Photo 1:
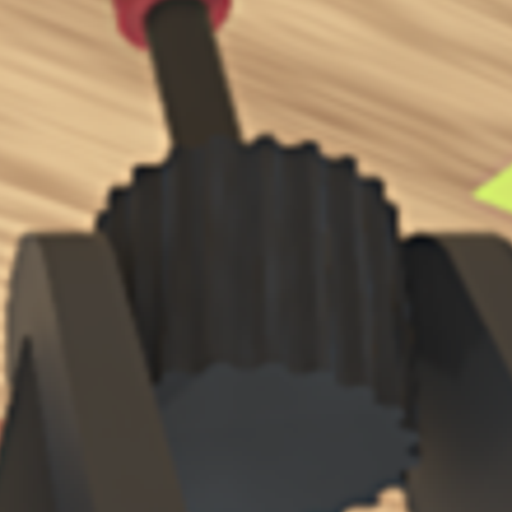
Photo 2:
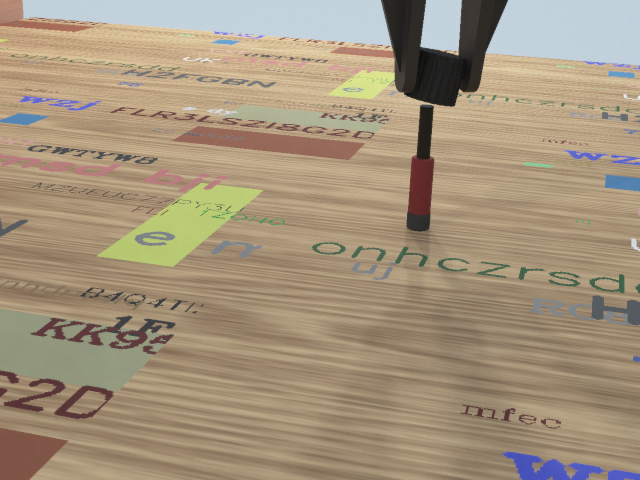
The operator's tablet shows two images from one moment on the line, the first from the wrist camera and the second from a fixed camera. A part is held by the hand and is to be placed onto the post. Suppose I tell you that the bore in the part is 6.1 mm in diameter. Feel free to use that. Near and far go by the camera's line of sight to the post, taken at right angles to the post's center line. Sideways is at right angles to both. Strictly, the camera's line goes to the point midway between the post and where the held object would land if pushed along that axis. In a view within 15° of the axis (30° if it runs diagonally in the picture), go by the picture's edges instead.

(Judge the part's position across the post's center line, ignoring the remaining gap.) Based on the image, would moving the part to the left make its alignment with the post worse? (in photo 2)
No
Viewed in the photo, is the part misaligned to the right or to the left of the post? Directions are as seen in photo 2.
Right
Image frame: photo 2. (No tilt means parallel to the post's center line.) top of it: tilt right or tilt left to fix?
left
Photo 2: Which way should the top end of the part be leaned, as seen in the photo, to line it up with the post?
Left
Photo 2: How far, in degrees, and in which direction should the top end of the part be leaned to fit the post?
10° to the left
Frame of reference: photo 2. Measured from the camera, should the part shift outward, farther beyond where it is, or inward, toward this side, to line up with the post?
Outward
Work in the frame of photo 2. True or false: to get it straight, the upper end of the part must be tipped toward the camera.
True
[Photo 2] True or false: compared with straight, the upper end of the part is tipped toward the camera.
False
